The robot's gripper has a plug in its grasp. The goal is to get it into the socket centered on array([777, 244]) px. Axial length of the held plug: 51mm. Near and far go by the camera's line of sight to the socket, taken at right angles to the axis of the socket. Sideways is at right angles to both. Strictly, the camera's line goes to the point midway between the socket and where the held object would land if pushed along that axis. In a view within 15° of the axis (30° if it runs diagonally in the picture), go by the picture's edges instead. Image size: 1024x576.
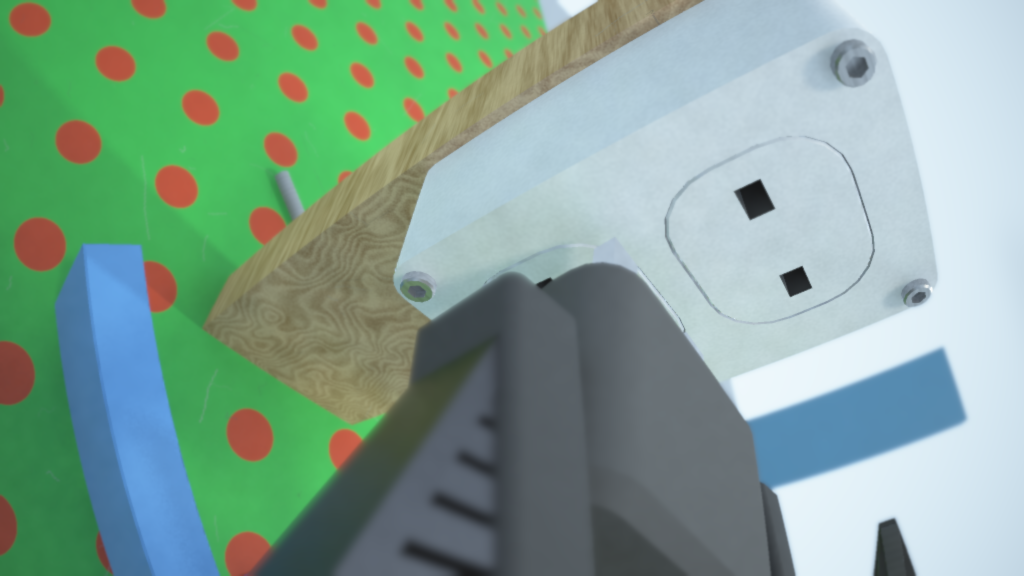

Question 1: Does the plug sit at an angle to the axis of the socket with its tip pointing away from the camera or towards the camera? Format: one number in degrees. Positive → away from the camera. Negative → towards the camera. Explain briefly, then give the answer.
If it were straight, the plug would be seen about 49° from end-on
It's seen about 36° from end-on
Its tail end leans 49 - 36 = 13° towards the camera, so its tip points away from the camera
Answer: 13
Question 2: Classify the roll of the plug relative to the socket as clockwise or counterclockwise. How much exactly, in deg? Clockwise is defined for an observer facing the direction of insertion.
Counterclockwise, 3 deg
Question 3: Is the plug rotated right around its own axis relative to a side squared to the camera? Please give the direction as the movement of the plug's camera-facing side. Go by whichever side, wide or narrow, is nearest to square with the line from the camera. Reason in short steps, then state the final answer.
Across its tip, its midline runs from (642, 308) to (663, 298)
Square to the camera, that would run from (640, 304) to (664, 303)
So it's rolled about 30° left
Answer: No
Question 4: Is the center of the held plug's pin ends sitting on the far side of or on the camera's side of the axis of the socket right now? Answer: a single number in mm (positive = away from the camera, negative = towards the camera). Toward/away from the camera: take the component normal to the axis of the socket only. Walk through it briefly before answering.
Tip at (652, 303), socket at (777, 244)
Gap along the axis ≈ 6.3 mm
Pushed straight in, it lands at (649, 276)
Its miss has a component of 2.6 px away from the camera
Scale that way ≈ 4.1 px/mm
Offset = 2.6 / 4.1 = 0.6 mm
Answer: 0.6
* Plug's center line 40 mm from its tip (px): (654, 509)
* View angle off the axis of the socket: 46 deg
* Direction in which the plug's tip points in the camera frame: [0.18, -0.56, 0.81]
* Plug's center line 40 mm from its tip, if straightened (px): (669, 540)
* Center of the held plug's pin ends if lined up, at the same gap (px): (786, 271)
